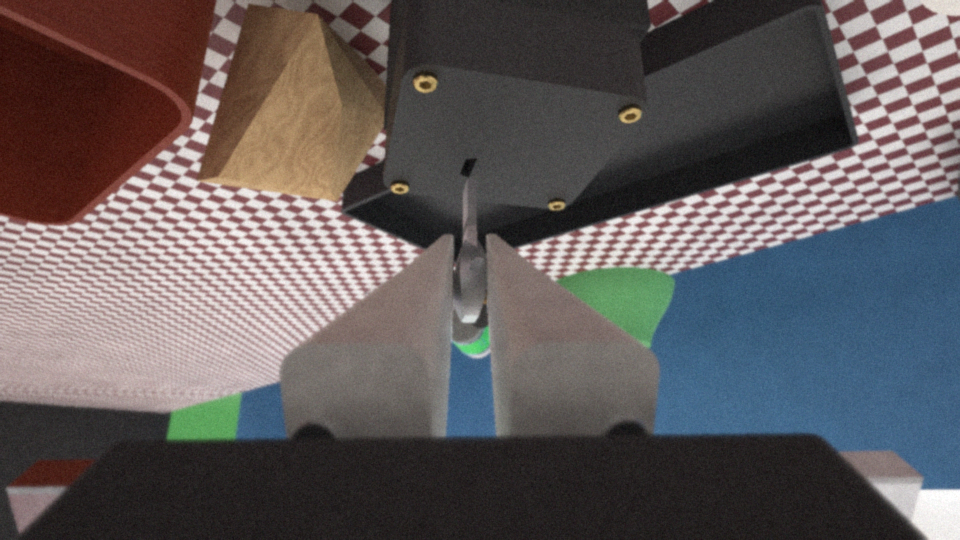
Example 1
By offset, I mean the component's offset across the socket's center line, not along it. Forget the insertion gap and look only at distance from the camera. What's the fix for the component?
Move it toward the camera.
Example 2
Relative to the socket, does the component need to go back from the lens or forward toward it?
Forward toward the lens, 2 mm.
